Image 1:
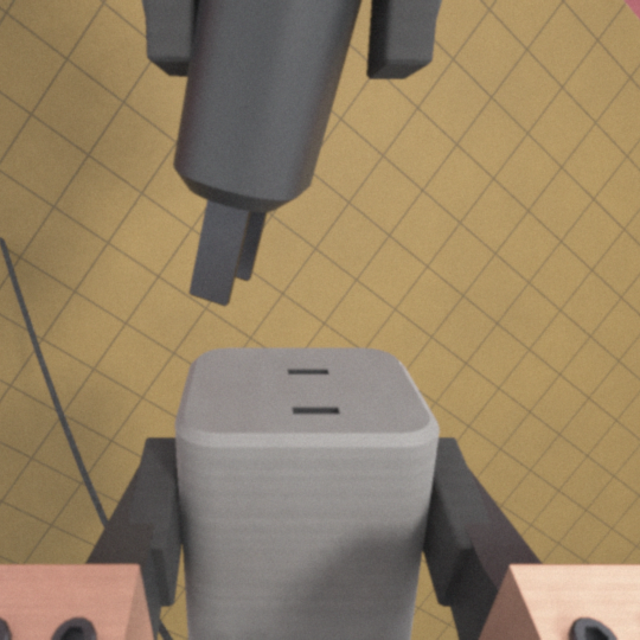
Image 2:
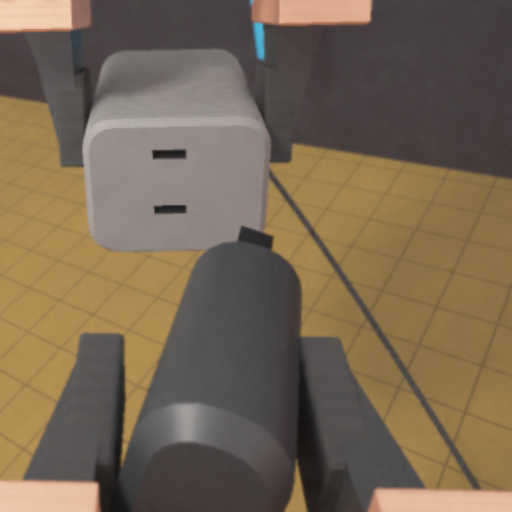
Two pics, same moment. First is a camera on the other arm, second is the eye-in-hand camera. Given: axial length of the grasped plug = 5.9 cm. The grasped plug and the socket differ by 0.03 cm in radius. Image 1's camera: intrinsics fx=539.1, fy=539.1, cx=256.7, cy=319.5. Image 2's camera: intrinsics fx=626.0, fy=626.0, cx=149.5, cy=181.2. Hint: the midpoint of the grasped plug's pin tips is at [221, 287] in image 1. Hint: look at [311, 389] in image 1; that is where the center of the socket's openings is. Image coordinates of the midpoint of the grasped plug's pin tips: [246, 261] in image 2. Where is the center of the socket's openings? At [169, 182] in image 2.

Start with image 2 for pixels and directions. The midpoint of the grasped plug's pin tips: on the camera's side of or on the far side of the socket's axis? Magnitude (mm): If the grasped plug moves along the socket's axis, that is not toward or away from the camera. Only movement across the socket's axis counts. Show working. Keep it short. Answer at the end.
Image 2: tip at [246, 261], socket at [169, 182]
Image 1: tip at [221, 287], socket at [311, 389]
Let g be the gap along the axis, d the offset away from image 2's camera, and s the offset to the right in image 2
s ≈ 12.8 mm
In image 2 it looks 15.8 mm out along the axis: 0.45 g + 0.89 d - 0.1 s = 15.8
In image 1 it looks 16.1 mm out along the axis: 0.88 g + 0.45 d - 0.12 s = 16.1
Solving: g = 13.8 mm, d = 12.2 mm
So: far side, 12.2 mm

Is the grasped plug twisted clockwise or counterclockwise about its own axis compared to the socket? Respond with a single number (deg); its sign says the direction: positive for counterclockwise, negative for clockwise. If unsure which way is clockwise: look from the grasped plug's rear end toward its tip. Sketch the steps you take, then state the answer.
Across its tip, its midline runs from [231, 255] to [262, 266]
Matched to the socket, that would run from [230, 259] to [263, 262]
So it's rolled about 15° clockwise
So: -15

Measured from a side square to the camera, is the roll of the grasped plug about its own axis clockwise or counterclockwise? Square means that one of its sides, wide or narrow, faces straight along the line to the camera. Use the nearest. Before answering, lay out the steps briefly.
Across its tip, its midline runs from [231, 255] to [262, 266]
Square to the camera, that would run from [230, 257] to [262, 264]
So it's rolled about 7° clockwise
So: clockwise

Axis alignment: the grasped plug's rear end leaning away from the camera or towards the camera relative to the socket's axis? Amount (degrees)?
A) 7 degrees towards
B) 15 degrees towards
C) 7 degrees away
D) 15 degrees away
A

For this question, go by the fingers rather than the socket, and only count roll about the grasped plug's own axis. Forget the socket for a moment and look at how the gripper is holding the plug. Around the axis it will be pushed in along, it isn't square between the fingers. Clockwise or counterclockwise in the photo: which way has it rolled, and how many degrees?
clockwise, 13 degrees

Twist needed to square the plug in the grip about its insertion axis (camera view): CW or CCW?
CCW

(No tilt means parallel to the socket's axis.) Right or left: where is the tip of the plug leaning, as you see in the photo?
right
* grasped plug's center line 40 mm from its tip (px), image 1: [281, 18]
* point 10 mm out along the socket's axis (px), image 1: [314, 330]
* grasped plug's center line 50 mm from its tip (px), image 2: [205, 457]
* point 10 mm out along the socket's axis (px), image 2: [170, 206]
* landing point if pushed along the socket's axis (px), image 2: [238, 224]
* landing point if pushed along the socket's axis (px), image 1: [223, 361]

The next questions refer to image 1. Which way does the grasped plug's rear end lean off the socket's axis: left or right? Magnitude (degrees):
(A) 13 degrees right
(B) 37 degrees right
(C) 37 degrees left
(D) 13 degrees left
A

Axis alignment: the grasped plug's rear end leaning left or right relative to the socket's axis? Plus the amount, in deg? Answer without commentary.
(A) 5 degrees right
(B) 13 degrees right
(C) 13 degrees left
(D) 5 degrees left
B

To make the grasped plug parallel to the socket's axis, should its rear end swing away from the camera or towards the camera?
away

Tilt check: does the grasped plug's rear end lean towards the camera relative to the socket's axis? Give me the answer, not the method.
yes
